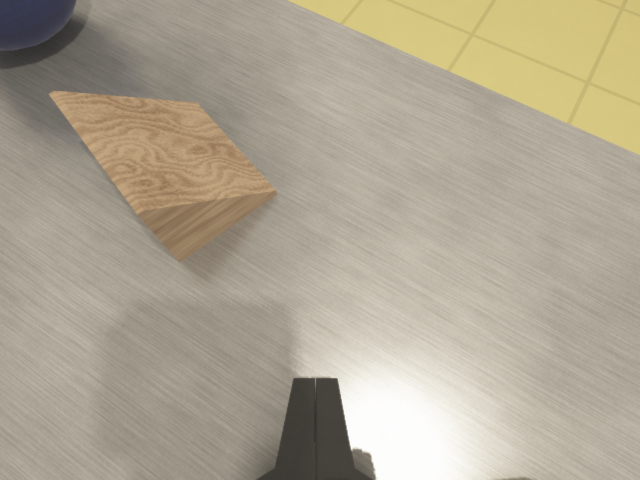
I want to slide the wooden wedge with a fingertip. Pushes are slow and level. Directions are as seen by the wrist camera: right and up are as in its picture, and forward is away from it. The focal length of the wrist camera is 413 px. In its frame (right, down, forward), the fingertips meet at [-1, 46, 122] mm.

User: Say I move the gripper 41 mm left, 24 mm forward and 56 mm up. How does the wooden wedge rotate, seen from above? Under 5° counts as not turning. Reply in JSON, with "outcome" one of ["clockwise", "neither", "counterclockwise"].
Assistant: {"outcome": "neither"}

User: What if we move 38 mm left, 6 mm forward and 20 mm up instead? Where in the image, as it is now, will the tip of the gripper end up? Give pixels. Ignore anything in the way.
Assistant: [191, 323]

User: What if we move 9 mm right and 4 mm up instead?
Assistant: [344, 380]
